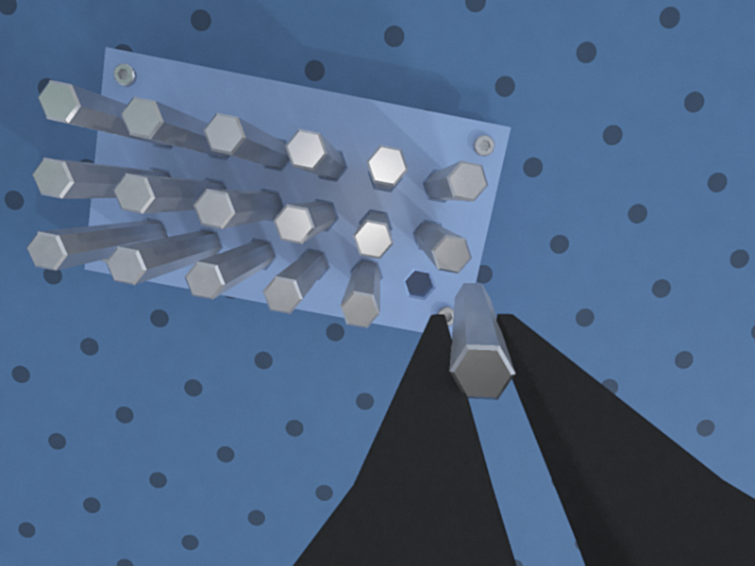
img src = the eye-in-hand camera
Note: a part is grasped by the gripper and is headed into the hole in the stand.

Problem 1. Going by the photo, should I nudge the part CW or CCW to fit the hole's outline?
Nudge it 11° CW.
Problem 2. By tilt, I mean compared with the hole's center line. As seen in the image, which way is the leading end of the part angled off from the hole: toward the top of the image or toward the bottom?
bottom
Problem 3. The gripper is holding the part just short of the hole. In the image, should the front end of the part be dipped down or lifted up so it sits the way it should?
up
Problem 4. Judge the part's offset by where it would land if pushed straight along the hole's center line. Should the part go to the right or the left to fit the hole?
It should go to the left.
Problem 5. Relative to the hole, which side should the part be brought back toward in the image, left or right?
Left
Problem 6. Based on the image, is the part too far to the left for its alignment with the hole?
No
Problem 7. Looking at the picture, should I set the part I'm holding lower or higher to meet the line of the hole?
lower
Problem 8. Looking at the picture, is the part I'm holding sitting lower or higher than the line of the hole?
higher
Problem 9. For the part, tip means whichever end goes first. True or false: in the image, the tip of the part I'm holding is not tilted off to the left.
True
